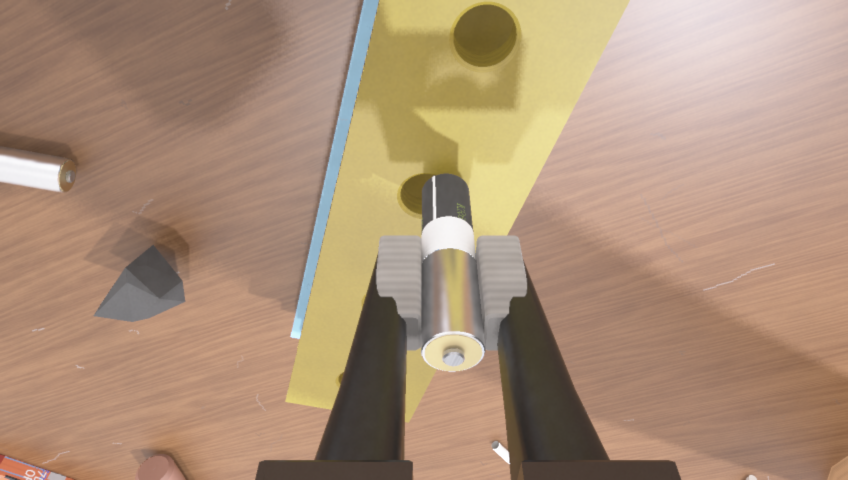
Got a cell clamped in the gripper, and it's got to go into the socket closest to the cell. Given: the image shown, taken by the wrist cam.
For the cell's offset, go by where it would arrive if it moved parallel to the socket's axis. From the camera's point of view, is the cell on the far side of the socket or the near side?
The near side
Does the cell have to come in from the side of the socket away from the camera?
No
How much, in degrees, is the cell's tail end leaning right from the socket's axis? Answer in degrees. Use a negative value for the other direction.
+0.8
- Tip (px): x=445, y=192
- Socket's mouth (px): x=426, y=196
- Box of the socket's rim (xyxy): [400, 175, 451, 216]
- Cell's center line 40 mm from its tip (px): x=452, y=334
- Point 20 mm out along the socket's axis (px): x=425, y=256
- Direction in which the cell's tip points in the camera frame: [0.00, -0.66, 0.75]
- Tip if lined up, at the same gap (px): x=425, y=203
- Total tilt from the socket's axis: 0.8°
